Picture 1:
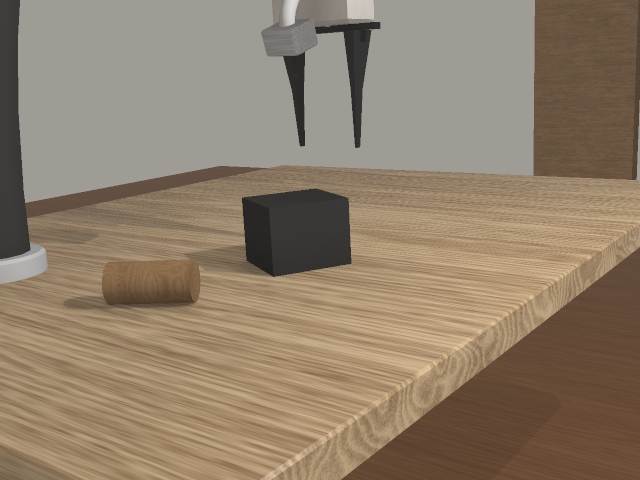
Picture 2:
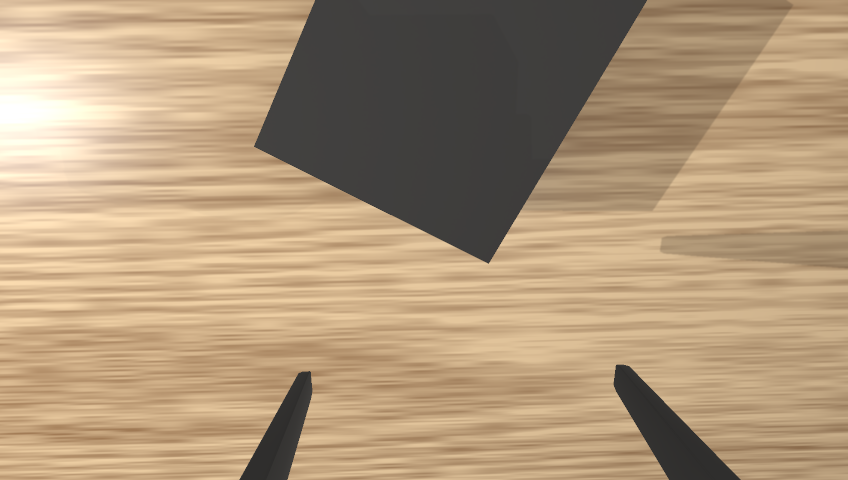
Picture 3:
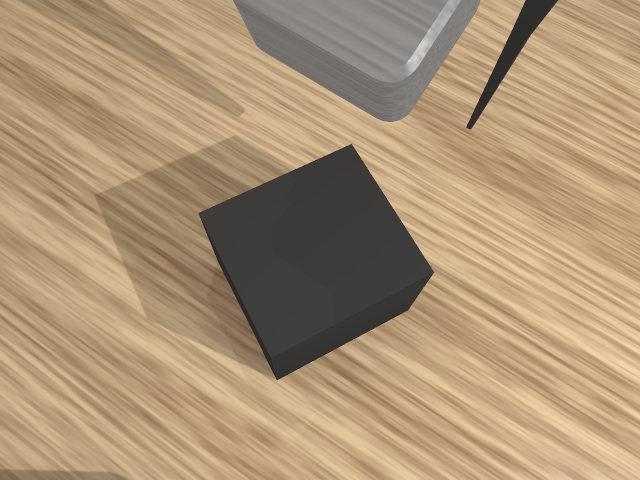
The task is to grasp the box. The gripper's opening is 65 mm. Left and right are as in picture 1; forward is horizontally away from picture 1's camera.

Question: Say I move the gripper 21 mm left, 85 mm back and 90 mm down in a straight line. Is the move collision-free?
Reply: No
